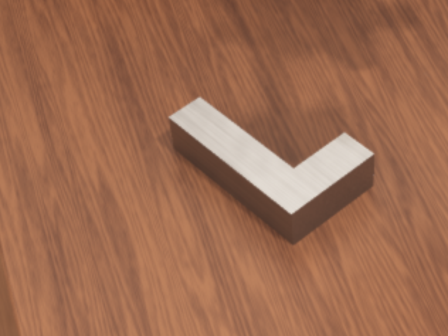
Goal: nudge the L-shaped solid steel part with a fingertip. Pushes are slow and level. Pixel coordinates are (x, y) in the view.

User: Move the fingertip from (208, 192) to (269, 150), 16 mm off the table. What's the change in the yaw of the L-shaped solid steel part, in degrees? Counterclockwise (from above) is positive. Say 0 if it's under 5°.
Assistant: -27
